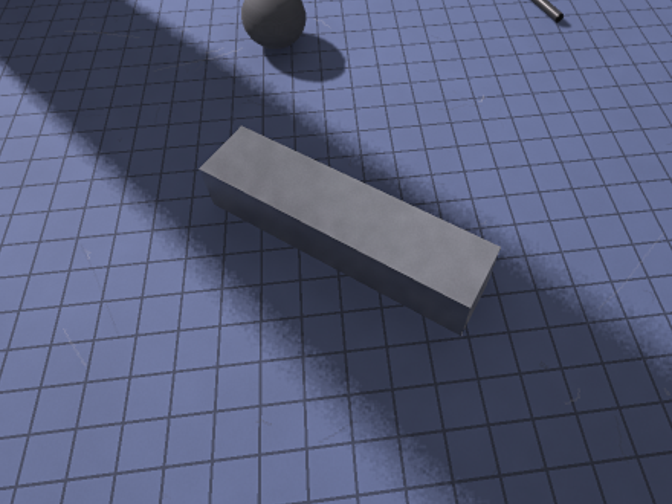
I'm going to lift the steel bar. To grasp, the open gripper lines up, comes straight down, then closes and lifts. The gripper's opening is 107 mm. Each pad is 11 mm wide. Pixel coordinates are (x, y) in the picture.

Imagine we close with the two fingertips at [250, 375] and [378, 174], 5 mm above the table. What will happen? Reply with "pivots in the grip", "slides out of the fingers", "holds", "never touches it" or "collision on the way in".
holds
